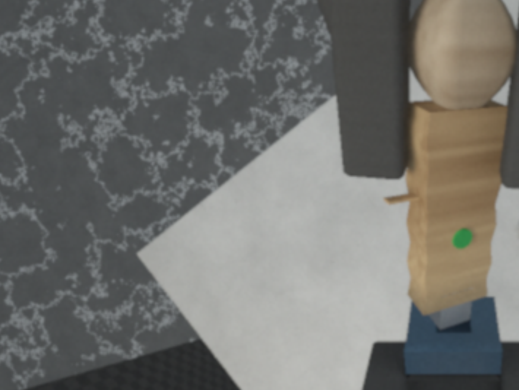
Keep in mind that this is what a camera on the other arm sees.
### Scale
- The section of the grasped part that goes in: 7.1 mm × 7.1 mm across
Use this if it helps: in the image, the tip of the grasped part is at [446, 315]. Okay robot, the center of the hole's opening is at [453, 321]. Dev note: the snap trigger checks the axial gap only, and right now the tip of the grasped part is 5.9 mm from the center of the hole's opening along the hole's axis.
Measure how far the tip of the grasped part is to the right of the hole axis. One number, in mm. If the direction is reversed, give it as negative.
-1.4

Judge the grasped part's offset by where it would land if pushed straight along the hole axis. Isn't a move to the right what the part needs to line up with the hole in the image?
Yes

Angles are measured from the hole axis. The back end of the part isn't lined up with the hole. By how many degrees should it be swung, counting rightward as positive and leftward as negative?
-3°

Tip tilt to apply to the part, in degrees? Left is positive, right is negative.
-3°

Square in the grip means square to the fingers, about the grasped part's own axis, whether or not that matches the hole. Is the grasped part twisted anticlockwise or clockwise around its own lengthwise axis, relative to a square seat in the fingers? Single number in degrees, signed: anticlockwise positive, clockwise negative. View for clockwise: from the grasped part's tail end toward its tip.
32

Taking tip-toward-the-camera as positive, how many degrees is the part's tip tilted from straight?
-2 degrees

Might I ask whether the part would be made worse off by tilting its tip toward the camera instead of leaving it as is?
No

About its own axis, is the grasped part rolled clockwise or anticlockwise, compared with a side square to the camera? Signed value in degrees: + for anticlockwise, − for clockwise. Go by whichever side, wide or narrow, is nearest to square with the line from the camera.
31

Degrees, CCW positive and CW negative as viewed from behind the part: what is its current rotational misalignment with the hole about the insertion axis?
30°

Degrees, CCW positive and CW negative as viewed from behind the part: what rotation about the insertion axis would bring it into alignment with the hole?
-30°

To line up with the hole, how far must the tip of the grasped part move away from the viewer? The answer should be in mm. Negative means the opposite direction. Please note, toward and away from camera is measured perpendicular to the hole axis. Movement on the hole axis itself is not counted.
5.3
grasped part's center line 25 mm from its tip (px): [452, 204]
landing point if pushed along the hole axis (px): [446, 336]
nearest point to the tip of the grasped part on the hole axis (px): [453, 300]
